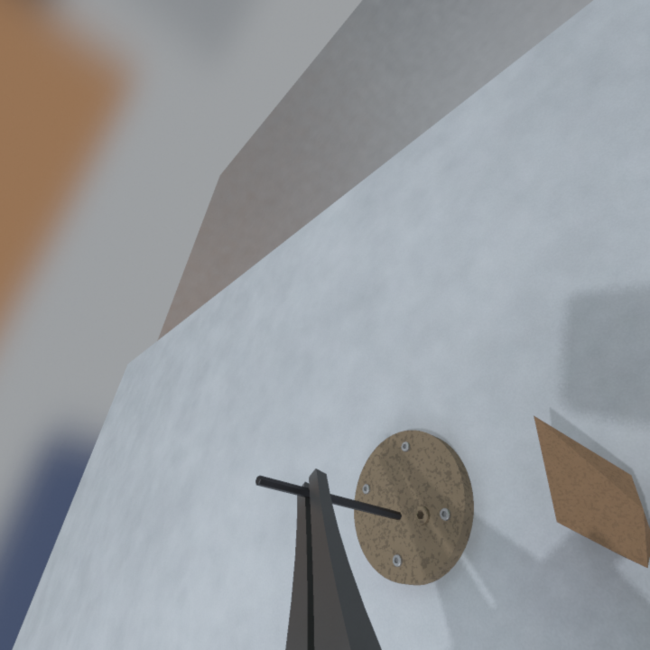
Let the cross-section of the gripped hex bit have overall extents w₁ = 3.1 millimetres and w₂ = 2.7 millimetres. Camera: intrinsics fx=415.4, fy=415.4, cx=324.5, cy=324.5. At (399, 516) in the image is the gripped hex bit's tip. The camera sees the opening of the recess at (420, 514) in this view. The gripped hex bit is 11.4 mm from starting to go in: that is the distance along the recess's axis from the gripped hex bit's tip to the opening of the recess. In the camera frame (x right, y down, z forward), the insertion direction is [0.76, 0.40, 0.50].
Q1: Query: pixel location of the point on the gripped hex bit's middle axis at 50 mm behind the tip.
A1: (295, 489)
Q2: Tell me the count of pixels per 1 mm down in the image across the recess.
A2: 2.7
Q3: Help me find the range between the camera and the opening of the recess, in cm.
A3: 18.7 cm
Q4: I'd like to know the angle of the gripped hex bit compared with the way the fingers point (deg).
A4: 74°
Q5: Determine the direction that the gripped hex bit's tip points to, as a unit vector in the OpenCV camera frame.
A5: [0.76, 0.40, 0.50]
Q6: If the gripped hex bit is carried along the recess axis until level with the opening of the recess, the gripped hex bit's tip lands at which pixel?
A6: (418, 521)
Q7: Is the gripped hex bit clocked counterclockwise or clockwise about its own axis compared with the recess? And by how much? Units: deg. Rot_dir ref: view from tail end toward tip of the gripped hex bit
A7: Unclear from this view: probably between 30° clockwise and 8° counterclockwise. A closer look or another angle would help.
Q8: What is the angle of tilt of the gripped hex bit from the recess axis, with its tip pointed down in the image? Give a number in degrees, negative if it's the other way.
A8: 0
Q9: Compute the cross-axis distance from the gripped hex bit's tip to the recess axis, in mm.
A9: 2.4 mm
